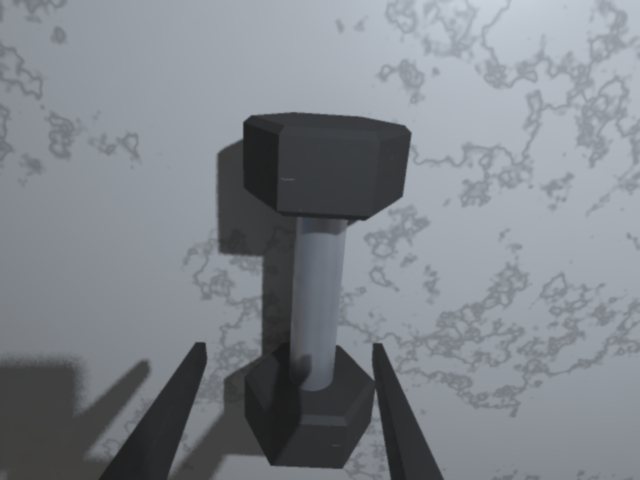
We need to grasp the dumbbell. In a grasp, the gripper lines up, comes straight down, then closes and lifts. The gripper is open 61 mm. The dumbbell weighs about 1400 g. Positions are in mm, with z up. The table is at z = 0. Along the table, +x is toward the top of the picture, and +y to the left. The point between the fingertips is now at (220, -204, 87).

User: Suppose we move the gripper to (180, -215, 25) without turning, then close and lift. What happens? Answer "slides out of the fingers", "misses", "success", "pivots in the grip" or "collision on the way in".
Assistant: pivots in the grip

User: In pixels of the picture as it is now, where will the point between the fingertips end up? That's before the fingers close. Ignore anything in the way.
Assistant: (318, 342)
